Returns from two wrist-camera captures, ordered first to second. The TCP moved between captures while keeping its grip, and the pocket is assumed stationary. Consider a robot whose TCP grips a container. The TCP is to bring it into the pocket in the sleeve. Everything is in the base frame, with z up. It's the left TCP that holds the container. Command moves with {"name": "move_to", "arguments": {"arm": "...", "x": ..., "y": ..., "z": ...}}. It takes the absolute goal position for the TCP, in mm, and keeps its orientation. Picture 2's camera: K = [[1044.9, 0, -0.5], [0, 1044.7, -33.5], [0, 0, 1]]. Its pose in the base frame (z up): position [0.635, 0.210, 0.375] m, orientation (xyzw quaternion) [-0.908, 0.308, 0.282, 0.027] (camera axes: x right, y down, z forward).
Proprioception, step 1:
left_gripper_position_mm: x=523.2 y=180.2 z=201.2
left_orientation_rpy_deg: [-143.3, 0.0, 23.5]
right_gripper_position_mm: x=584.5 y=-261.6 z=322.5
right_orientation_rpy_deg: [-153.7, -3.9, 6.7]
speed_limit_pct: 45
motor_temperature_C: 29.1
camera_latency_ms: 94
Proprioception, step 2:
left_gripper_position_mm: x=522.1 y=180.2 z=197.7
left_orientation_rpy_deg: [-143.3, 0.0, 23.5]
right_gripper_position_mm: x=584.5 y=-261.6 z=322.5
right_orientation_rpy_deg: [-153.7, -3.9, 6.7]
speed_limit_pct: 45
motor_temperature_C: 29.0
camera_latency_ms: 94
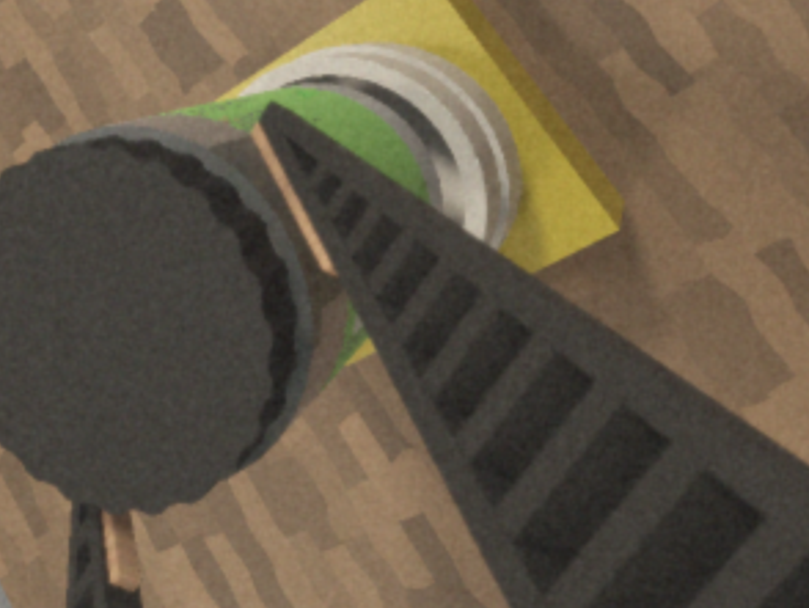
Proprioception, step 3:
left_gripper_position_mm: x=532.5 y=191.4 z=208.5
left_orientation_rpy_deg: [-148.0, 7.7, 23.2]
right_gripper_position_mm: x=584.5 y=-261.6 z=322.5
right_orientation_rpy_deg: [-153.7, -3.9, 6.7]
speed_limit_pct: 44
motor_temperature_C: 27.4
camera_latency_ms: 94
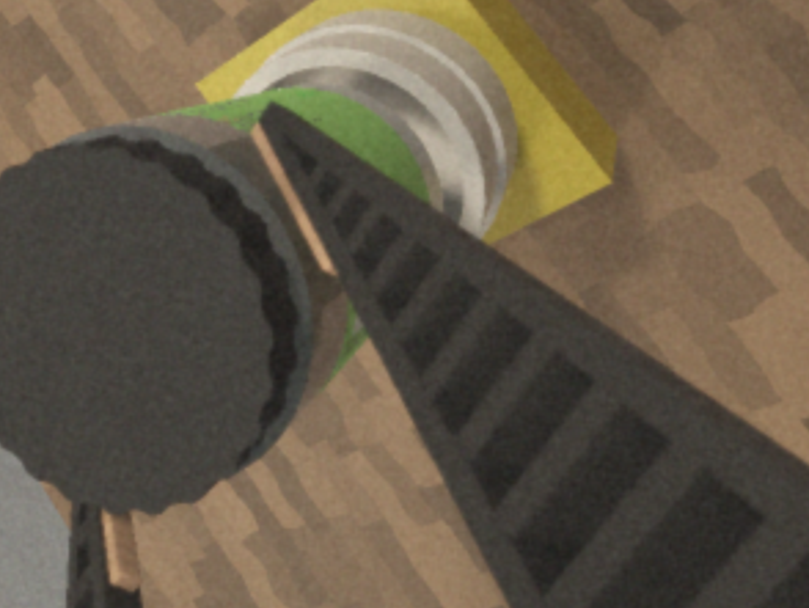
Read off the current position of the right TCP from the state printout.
x=584.5 y=-261.6 z=322.5
